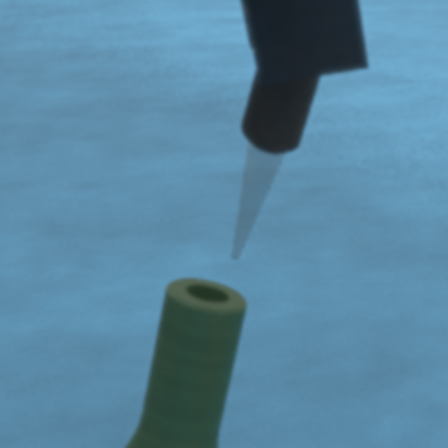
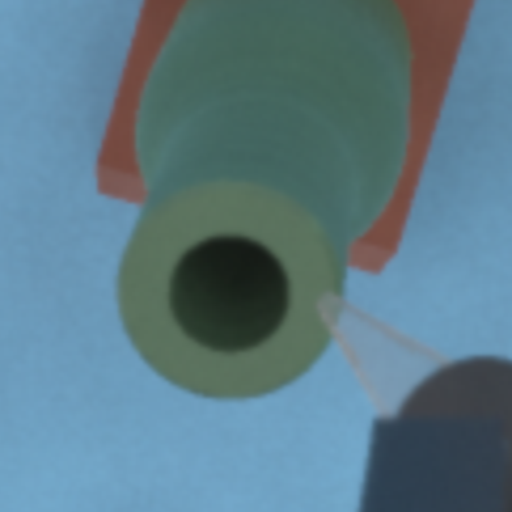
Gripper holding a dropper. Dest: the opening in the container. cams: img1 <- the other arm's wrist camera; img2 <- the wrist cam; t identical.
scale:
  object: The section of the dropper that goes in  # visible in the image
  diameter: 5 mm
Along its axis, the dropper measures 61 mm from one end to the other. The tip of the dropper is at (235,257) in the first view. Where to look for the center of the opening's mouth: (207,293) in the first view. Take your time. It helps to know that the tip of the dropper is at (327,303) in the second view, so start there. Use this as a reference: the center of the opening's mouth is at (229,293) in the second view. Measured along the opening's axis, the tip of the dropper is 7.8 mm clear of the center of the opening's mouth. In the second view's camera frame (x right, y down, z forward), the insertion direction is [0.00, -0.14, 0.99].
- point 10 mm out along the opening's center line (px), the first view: (221,226)
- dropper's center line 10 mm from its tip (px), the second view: (393,368)
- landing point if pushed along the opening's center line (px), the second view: (334,254)
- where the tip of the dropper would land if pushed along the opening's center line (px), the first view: (223,310)
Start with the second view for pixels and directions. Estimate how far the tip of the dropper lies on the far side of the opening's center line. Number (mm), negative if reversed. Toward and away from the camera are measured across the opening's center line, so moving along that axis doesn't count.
-3.0
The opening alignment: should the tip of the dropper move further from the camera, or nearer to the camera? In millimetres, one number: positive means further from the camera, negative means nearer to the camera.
3.0
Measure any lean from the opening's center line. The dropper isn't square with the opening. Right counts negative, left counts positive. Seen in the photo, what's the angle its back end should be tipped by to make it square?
19°
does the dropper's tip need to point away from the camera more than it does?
no
